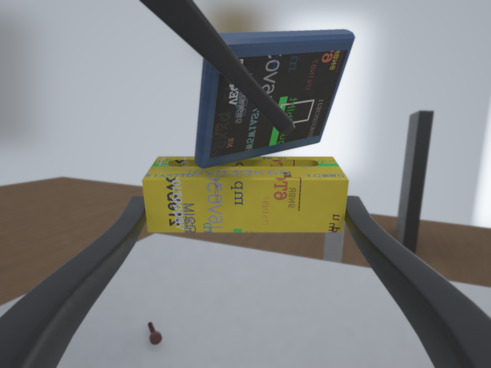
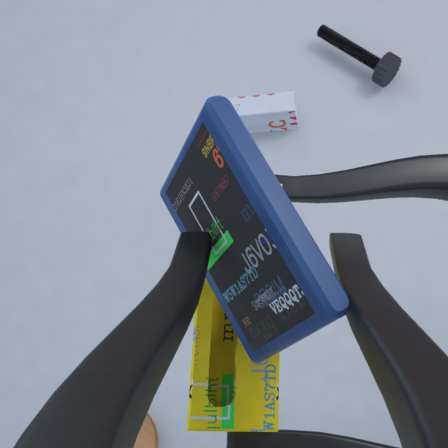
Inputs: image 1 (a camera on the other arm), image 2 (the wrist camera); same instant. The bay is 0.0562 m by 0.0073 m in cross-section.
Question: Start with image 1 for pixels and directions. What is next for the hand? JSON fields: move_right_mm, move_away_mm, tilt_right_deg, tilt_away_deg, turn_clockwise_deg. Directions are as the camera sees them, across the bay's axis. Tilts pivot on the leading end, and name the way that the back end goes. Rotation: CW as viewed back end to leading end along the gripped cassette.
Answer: {"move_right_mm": -7.0, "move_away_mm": -4.3, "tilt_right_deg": -9, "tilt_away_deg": 16, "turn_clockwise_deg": 32}

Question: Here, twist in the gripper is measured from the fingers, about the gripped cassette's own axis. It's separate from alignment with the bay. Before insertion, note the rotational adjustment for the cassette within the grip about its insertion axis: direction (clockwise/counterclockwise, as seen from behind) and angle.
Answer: Clockwise, 34°

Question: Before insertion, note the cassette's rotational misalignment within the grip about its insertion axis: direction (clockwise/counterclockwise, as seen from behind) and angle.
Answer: Counterclockwise, 34°
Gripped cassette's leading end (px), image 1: (261, 151)
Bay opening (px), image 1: (243, 163)
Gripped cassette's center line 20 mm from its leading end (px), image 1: (272, 105)
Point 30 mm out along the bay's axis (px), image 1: (243, 80)
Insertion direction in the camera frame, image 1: [0.00, 0.92, 0.39]
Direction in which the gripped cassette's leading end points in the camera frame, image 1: [-0.15, 0.76, 0.63]
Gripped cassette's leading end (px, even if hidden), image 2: (212, 271)
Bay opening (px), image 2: (226, 299)
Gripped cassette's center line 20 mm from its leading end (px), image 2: (237, 243)
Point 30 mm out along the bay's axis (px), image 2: (231, 277)
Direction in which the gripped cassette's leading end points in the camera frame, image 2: [-0.41, 0.43, 0.81]
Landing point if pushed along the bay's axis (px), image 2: (212, 273)
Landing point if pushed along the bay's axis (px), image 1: (261, 159)

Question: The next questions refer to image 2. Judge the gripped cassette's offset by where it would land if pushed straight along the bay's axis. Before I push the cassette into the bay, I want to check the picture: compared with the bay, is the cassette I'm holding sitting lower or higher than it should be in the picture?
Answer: higher

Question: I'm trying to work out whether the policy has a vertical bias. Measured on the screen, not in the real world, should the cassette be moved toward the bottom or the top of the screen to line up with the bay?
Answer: Bottom
